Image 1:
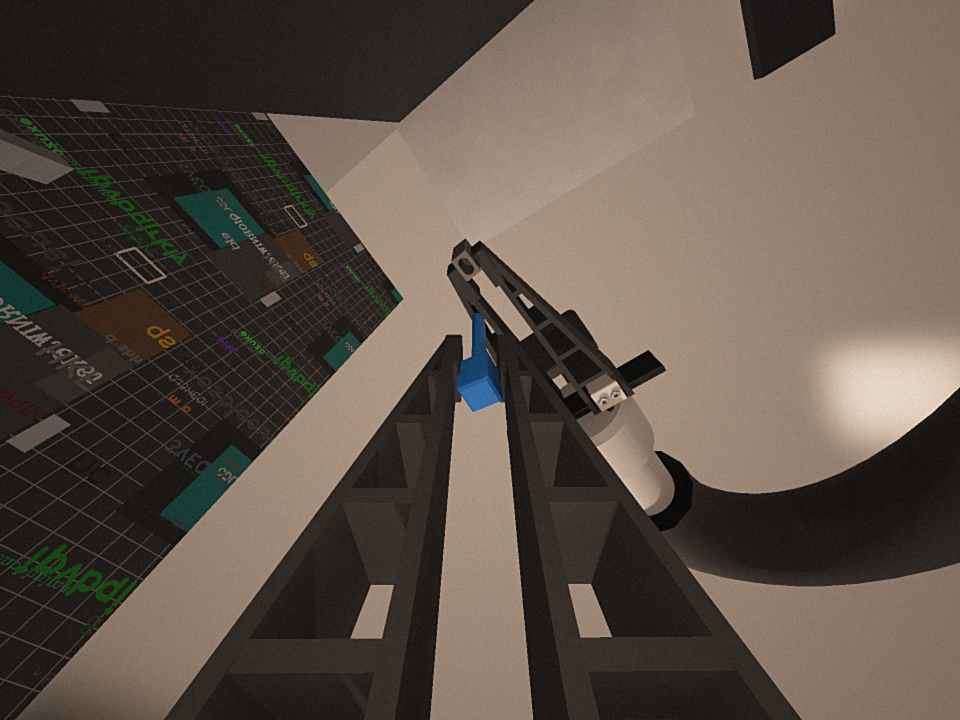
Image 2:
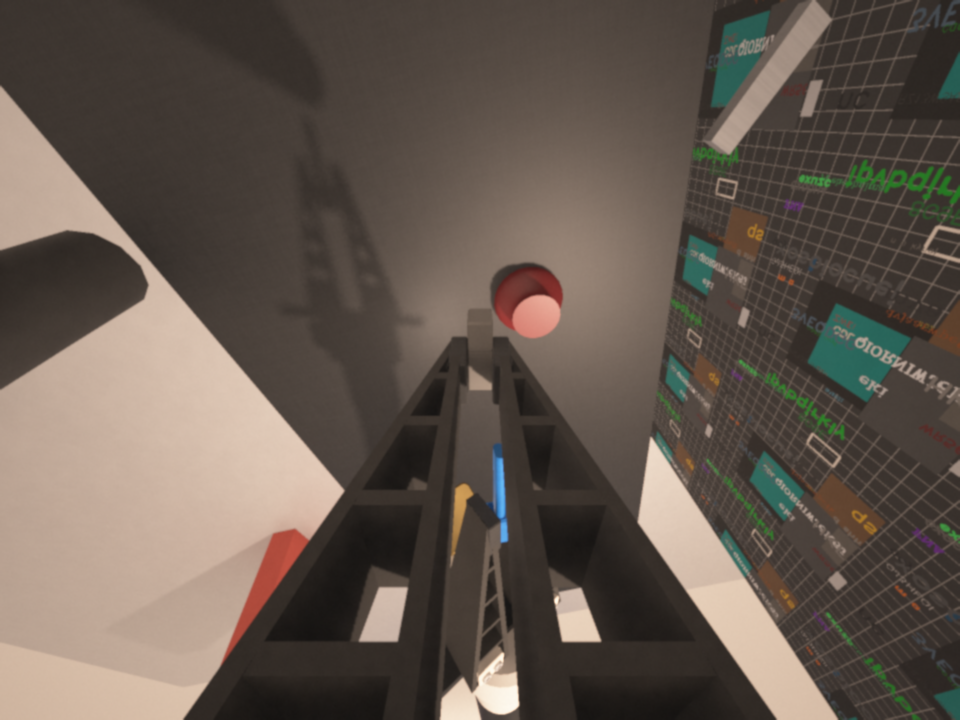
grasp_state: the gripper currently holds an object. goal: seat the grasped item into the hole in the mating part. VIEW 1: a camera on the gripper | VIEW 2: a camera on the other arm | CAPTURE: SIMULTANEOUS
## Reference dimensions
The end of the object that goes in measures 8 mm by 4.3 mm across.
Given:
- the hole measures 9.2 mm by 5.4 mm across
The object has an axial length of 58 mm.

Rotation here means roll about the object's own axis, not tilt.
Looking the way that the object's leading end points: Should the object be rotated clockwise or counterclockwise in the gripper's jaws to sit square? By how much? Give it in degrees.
clockwise, 27°
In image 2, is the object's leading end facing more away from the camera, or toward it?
toward
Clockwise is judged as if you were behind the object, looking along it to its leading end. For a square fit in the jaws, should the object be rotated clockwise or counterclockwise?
clockwise
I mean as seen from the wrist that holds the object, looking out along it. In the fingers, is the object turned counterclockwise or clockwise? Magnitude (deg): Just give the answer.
counterclockwise, 27°
